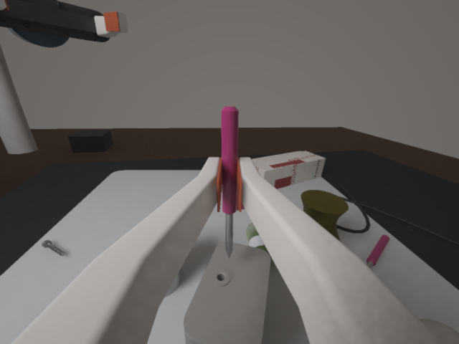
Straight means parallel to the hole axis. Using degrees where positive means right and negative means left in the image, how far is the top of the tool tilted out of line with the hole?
-2°

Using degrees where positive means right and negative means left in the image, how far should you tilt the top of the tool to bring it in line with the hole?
2°

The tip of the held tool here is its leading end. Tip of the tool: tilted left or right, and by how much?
Right by 2°

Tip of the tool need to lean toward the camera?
No

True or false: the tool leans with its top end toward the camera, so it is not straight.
False

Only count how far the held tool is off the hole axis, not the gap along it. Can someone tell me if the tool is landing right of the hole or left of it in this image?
It's landing right of it.

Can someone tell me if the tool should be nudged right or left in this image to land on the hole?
It should be nudged left.

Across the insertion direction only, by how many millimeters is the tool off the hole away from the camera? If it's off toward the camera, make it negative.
+7.7 mm
